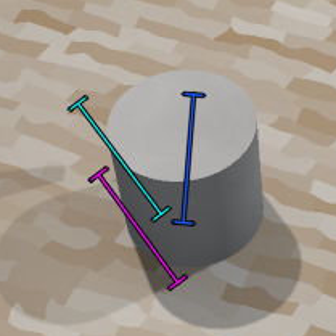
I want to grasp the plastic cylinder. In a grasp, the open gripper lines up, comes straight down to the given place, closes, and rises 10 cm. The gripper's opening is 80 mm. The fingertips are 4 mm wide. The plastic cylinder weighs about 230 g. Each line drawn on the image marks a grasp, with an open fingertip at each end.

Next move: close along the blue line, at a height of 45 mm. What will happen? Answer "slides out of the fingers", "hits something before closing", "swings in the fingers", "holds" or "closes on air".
holds
